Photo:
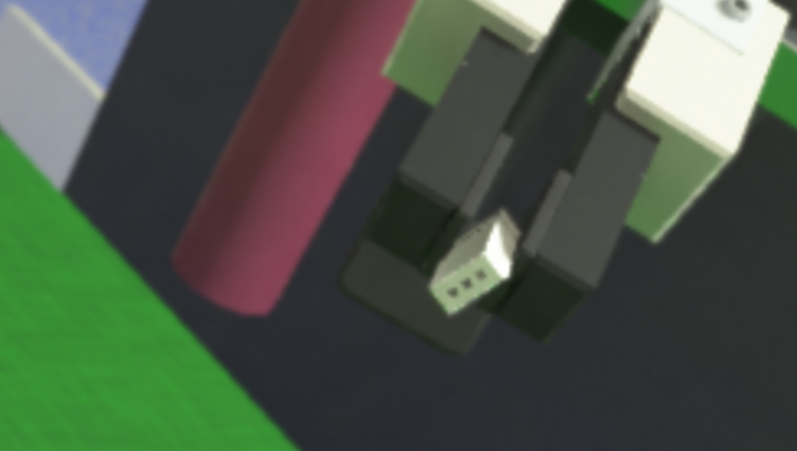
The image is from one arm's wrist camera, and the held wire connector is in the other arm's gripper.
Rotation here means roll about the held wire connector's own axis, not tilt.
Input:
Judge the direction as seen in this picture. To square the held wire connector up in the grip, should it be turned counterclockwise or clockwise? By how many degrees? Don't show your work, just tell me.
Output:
counterclockwise, 23.2 degrees
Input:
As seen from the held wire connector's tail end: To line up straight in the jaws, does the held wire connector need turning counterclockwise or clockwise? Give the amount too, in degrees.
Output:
clockwise, 23.2 degrees
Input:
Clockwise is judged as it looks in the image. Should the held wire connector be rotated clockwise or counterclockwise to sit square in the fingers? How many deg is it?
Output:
counterclockwise, 23.2 degrees
